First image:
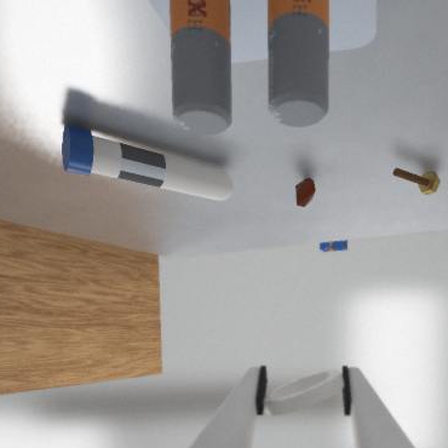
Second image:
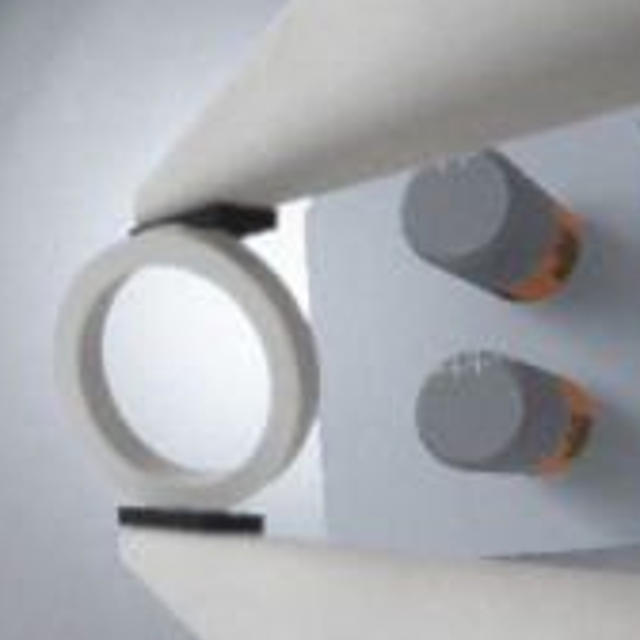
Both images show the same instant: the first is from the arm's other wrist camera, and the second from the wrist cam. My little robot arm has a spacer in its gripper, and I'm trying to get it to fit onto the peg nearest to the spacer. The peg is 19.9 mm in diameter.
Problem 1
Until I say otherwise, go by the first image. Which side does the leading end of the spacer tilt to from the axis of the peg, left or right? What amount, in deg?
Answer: left, 21°

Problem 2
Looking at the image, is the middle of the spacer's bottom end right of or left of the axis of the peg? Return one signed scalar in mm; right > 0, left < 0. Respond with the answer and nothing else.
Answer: 0

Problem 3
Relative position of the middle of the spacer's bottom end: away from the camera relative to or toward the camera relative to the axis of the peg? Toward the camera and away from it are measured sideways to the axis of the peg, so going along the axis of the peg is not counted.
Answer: away

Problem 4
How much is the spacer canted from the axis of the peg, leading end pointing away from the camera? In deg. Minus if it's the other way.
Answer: -4
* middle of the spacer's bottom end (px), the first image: x=300, y=384
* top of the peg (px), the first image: x=298, y=114
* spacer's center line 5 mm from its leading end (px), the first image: x=305, y=397
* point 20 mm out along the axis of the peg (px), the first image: x=298, y=177
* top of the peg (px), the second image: x=471, y=410
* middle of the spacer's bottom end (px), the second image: x=193, y=367
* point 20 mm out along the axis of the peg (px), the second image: x=434, y=403
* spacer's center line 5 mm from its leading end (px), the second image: x=169, y=380
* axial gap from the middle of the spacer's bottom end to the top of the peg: 90 mm
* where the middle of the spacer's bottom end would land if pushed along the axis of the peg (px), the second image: x=444, y=412
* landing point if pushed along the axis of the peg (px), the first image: x=300, y=121

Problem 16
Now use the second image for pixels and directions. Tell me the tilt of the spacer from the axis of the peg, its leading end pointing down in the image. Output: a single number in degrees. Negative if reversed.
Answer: -21

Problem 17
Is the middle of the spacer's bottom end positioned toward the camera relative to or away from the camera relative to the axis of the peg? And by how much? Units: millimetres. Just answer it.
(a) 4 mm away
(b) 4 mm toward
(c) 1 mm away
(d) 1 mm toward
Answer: a

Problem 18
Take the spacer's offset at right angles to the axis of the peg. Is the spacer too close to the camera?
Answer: No.
